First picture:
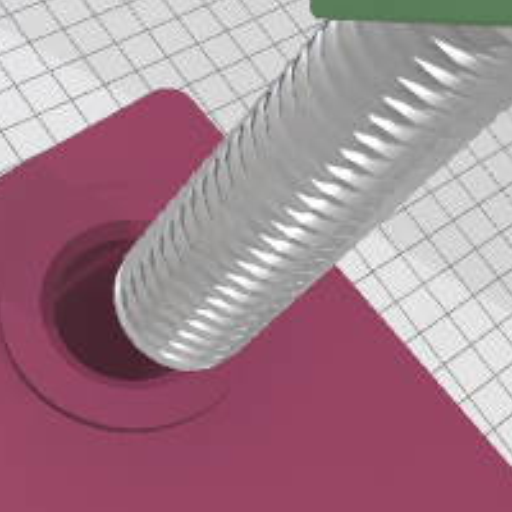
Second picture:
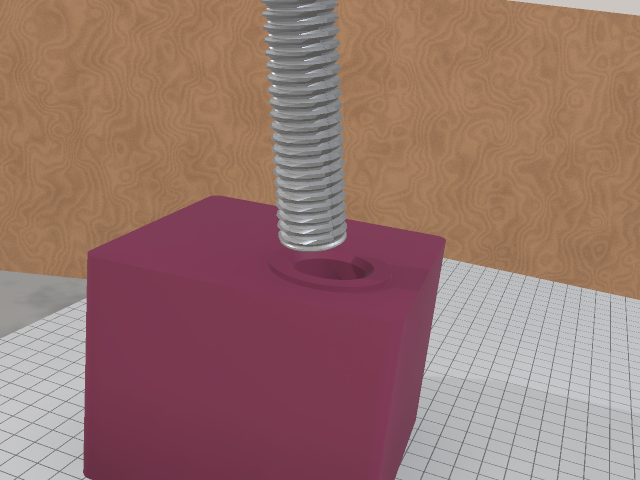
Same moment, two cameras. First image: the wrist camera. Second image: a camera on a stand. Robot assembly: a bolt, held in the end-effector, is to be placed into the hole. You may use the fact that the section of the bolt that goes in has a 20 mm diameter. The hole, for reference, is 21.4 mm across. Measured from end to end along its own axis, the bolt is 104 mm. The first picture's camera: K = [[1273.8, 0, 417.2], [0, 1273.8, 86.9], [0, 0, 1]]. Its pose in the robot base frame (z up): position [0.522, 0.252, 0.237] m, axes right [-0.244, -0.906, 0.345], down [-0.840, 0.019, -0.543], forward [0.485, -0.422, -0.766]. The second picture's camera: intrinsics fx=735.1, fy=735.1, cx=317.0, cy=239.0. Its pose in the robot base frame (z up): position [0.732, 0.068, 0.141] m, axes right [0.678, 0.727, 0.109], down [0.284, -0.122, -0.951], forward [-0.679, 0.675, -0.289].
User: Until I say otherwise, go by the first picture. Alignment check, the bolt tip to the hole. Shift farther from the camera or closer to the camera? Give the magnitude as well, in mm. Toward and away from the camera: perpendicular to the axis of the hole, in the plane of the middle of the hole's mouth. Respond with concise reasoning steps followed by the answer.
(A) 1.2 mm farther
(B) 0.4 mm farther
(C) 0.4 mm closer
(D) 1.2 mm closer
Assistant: The first picture: leading end at [180, 303], hole at [134, 301]
The second picture: leading end at [313, 238], hole at [330, 264]
Let g be the gap along the axis, d the offset away from the first picture's camera, and s the offset to the right in the first picture
s ≈ 5.8 mm
In the first picture it looks 1.9 mm out along the axis: 0.44 g + 0.9 d - 0.03 s = 1.9
In the second picture it looks 6.7 mm out along the axis: 0.95 g - 0.31 d - 0.09 s = 6.7
Solving: g = 7.2 mm, d = -1.2 mm
Final answer: A
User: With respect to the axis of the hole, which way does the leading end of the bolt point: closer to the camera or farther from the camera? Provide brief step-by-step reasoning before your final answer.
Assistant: Leading end at [180, 303]
50 mm back along its center line: [366, 112]
If it were straight, that would be at [278, 105]
The difference has a component of 35.2 px farther from the camera
At about 7.57 px/mm, that's 35.2 / 7.57 = 4.6 mm
Its upper end leans asin(4.6 / 50) = 5° that way, so its leading end points closer to the camera
Final answer: closer
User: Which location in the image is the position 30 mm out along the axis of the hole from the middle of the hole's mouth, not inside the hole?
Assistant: [178, 198]
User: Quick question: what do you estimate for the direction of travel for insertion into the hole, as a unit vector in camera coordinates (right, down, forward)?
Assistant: [-0.34, 0.54, 0.77]
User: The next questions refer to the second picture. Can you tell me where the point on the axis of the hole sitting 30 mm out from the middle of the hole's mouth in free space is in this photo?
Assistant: [342, 162]
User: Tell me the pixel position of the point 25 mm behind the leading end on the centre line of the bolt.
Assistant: [308, 155]
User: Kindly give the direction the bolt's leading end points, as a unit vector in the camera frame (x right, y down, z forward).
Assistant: [0.05, 0.91, 0.41]
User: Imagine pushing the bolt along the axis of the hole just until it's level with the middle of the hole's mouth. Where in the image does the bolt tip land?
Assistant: [310, 262]
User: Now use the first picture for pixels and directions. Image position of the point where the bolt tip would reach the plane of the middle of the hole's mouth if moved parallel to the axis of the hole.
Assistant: [170, 325]
